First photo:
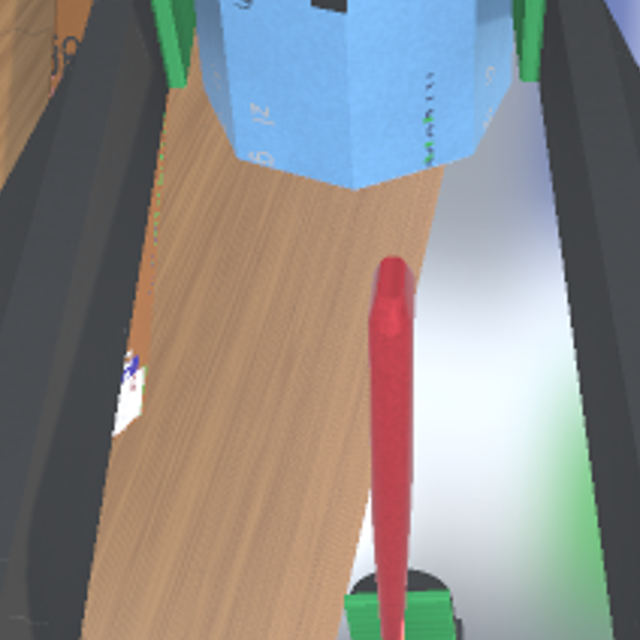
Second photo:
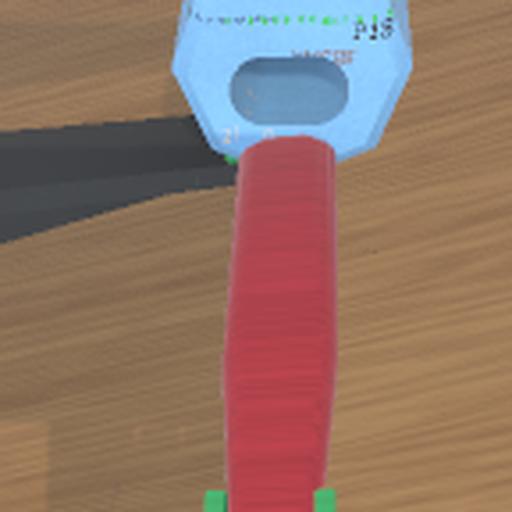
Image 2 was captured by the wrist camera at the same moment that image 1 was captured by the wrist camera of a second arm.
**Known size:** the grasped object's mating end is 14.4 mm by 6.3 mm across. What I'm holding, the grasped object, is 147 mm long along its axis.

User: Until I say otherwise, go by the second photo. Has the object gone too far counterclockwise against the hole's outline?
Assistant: Yes
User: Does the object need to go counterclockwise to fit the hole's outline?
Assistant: No
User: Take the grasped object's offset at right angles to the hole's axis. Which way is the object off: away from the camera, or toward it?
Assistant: toward
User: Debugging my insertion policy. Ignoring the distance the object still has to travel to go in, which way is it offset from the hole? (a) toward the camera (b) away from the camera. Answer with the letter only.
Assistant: a
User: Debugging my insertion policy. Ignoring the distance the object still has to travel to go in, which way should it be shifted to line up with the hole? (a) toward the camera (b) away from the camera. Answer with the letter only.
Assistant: b
